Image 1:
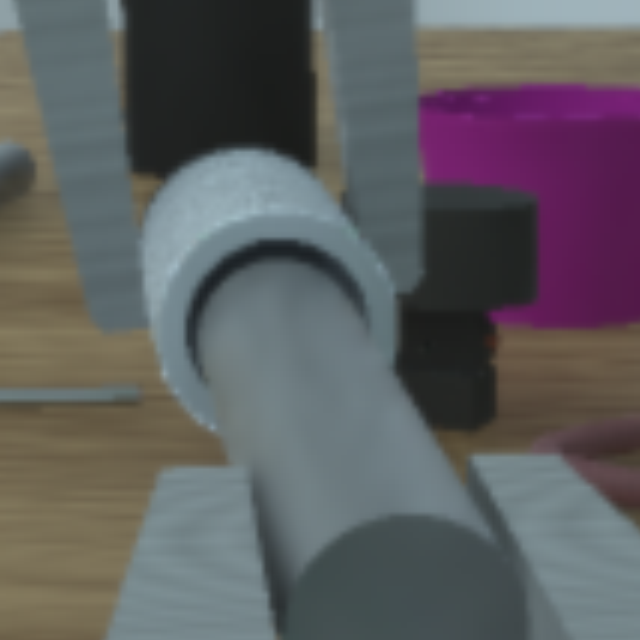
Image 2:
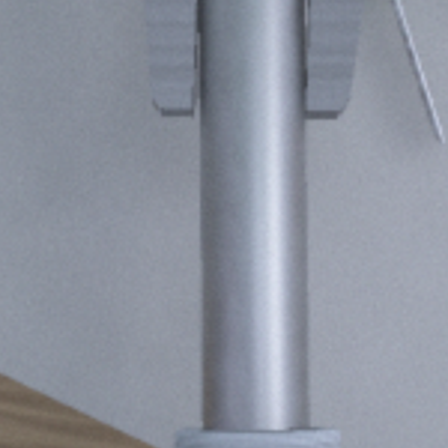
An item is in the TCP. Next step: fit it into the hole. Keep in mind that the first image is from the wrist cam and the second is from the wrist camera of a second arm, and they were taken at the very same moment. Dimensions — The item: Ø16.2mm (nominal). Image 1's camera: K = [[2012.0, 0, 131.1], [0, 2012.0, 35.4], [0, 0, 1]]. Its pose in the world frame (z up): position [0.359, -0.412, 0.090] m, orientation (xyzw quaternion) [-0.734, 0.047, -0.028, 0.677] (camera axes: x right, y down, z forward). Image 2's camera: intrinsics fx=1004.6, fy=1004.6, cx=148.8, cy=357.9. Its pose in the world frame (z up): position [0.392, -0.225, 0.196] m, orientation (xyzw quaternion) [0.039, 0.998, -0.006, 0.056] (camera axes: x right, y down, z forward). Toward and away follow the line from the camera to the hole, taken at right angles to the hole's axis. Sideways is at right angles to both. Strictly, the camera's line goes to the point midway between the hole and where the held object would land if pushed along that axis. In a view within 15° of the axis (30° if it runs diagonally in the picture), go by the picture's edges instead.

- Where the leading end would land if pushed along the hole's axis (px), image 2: (256, 429)
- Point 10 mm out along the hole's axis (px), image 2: (255, 363)
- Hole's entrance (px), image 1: (277, 329)
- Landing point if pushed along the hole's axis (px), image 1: (278, 338)
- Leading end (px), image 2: (256, 428)
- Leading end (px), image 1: (278, 338)
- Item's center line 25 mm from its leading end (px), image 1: (310, 413)
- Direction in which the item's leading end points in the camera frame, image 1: [-0.04, -0.11, 0.99]
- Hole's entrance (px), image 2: (256, 429)
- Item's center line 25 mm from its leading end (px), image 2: (254, 263)
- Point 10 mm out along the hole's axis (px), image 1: (290, 356)
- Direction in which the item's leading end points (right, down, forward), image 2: [0.01, 1.00, -0.04]
